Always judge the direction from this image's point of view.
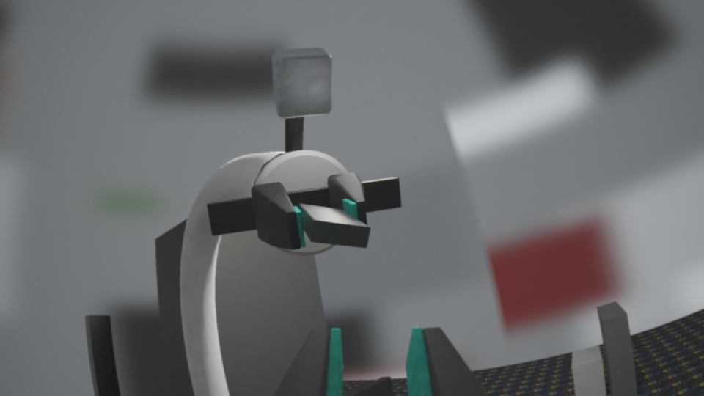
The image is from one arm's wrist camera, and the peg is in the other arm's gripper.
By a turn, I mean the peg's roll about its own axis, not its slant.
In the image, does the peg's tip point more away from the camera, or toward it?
toward
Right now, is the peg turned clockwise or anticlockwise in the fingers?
clockwise
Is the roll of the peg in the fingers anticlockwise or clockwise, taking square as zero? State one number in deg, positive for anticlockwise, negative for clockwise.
-16.4
